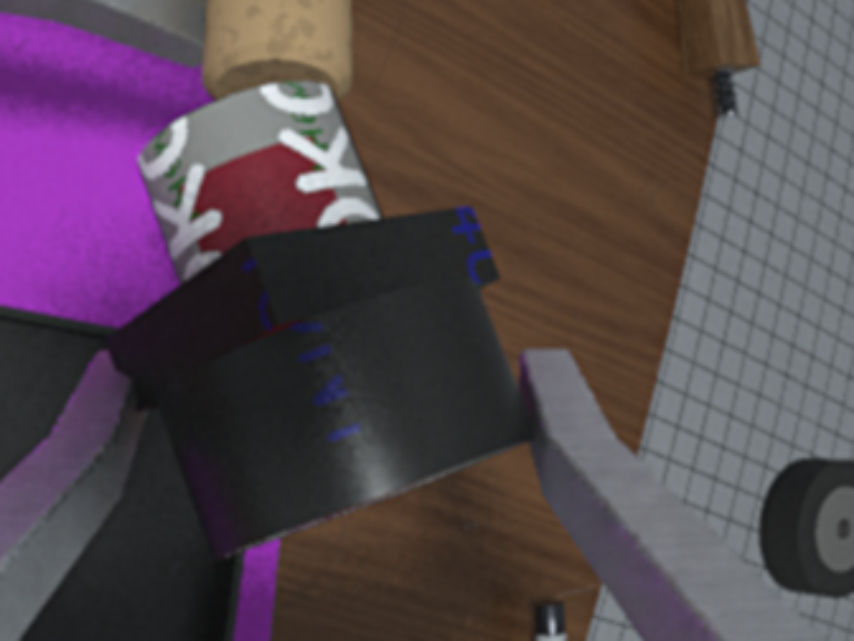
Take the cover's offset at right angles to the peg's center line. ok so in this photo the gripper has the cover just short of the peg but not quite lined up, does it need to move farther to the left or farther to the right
farther to the right
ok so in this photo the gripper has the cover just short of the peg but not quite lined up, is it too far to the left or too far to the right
too far to the left
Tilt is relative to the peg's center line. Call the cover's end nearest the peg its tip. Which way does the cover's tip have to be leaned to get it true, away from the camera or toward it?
Away
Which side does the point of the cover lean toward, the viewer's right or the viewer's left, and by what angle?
The viewer's left, 21°
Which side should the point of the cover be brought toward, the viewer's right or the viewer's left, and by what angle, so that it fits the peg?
The viewer's right, 21°
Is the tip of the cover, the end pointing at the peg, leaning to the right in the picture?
No
